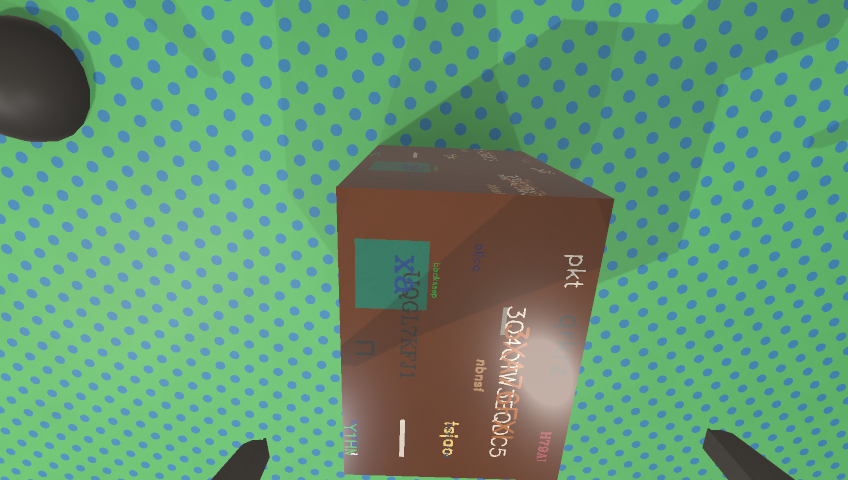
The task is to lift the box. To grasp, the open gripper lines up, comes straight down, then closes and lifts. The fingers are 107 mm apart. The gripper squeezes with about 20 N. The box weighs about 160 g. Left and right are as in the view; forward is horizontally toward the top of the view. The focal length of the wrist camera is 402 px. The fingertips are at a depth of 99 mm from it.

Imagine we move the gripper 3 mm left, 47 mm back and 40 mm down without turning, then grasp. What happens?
The fingers miss it, and close on air.

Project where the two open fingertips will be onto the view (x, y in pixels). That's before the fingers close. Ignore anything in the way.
(314, 458) and (597, 452)

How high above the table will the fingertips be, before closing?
82 mm

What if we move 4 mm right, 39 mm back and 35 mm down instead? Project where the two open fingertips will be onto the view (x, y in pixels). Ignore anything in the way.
(327, 452) and (624, 445)

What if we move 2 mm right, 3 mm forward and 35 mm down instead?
(313, 352) and (643, 345)

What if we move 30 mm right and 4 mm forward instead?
(389, 433) and (832, 424)

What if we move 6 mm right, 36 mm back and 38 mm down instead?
(334, 438) and (628, 431)
